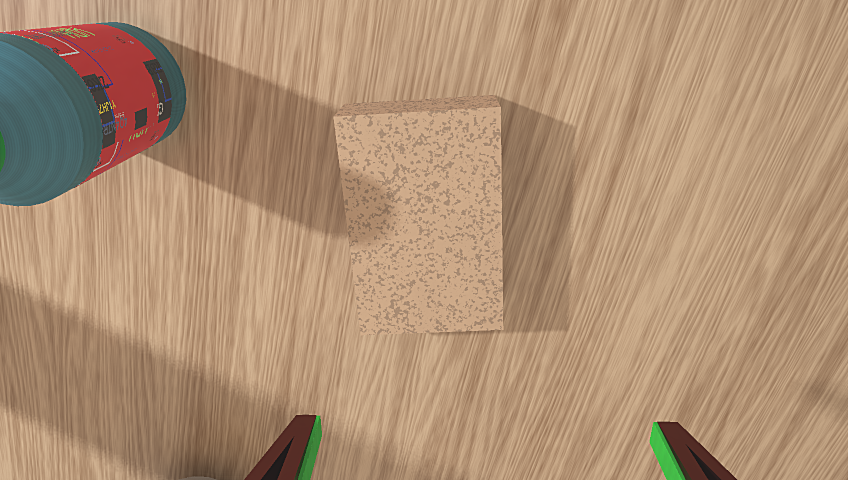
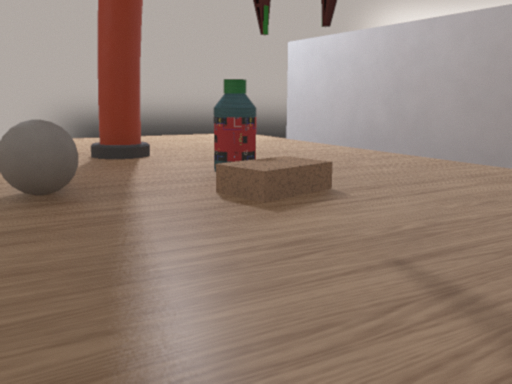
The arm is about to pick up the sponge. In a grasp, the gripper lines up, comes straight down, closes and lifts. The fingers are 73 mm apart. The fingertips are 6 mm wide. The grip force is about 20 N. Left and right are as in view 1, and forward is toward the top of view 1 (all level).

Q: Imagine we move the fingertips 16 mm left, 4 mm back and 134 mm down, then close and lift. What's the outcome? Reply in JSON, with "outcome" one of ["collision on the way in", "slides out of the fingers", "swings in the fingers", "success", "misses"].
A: {"outcome": "success"}

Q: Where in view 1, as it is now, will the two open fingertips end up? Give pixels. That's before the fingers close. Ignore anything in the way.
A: (344, 221) and (511, 222)

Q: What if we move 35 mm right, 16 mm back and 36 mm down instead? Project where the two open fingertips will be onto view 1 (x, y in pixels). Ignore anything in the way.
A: (468, 383) and (723, 388)

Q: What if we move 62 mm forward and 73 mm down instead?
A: (353, 91) and (600, 92)

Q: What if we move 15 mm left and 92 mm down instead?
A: (327, 252) and (525, 255)

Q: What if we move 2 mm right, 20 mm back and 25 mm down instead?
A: (352, 419) and (617, 424)
